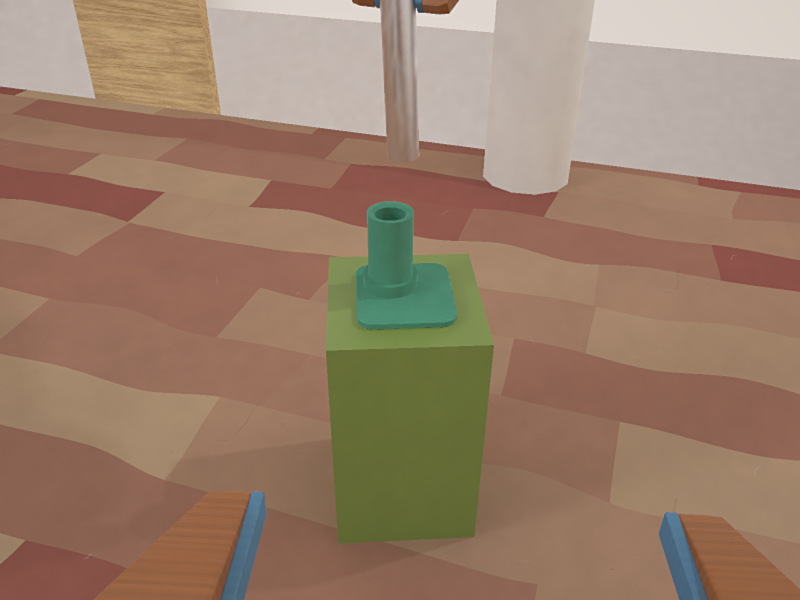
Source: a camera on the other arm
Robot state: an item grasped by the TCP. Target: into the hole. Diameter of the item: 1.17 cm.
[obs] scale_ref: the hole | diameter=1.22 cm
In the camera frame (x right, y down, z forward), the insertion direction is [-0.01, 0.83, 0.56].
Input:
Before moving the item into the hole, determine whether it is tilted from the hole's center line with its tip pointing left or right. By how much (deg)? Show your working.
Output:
Tip at (403, 155)
50 mm back along its center line: (398, 12)
If it were straight, that would be at (404, 11)
The difference has a component of 6.6 px left
At about 3.07 px/mm, that's 6.6 / 3.07 = 2.1 mm
Its rear end leans asin(2.1 / 50) = 2° that way, so its tip points right
Answer: right, 2 degrees

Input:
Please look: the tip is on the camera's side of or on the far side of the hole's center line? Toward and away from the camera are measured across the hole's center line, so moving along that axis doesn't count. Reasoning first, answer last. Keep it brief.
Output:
Tip at (403, 155), hole at (390, 211)
Gap along the axis ≈ 23.7 mm
Pushed straight in, it lands at (402, 213)
Its miss has a component of 1.9 px towards the camera
Scale that way ≈ 1.21 px/mm
Offset = 1.9 / 1.21 = 1.6 mm
Answer: camera's side

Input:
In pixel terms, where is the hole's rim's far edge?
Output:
(390, 204)

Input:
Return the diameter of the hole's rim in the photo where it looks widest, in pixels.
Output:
32 px

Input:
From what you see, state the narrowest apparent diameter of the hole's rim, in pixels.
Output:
15 px

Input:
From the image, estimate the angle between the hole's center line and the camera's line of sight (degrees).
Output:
63 degrees

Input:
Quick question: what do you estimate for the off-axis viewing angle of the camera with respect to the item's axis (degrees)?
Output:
67 degrees

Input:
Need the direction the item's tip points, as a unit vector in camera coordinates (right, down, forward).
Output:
[0.04, 0.82, 0.57]
